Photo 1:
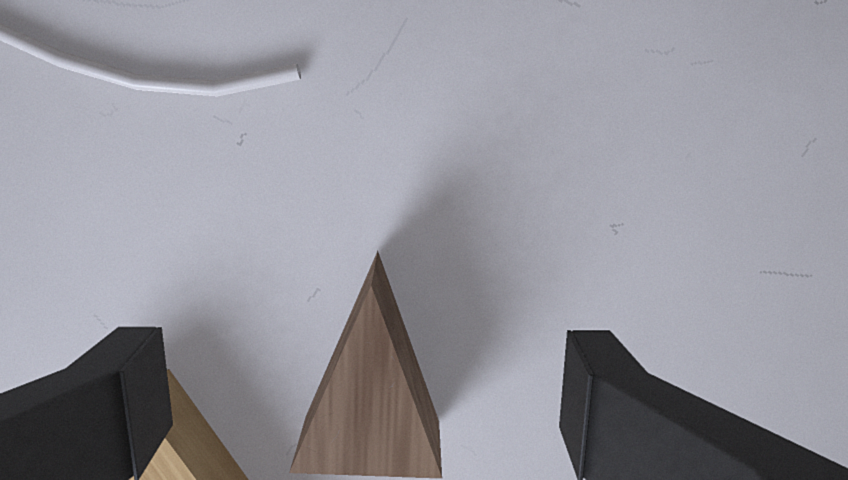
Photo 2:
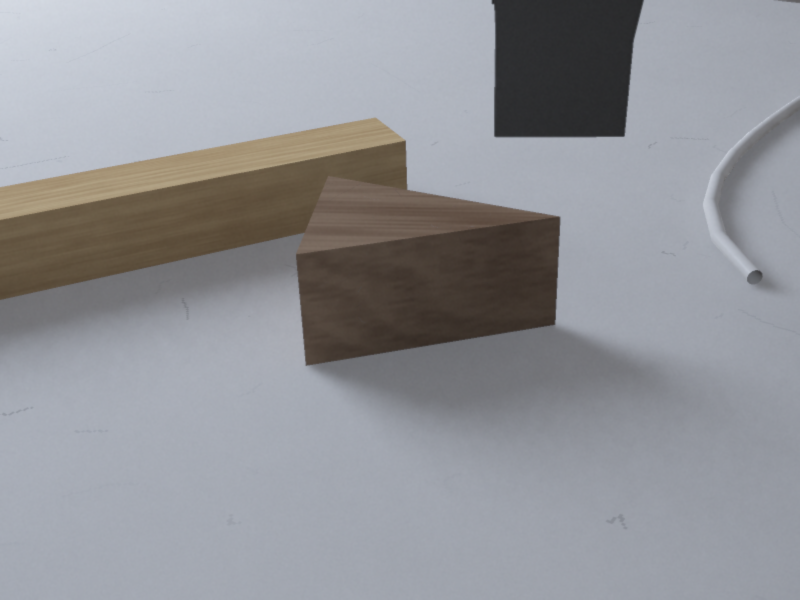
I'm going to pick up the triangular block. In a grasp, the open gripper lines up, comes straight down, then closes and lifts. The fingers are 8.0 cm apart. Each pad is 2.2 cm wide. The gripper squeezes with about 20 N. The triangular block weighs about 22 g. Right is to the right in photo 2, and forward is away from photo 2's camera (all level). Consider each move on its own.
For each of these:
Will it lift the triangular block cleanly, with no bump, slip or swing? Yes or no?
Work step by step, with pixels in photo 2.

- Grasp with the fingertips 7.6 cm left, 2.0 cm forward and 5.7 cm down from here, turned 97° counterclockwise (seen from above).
Open fingertips: (70, 267) and (386, 251)
Their height above the table: 1.0 cm
Way in: a finger hits the triangular block at (384, 187).
Answer: No

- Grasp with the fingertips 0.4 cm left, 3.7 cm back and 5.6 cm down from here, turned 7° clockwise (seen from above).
Open fingertips: (519, 501) and (549, 282)
Their height above the table: 1.1 cm
Way in: a finger hits the triangular block at (505, 213).
Answer: No

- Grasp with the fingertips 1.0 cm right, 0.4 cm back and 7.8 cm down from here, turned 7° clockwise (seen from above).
Open fingertips: (567, 475) and (582, 292)
Their height above the table: -1.1 cm
Way in: a finger hits the table at (624, 442).
Answer: No
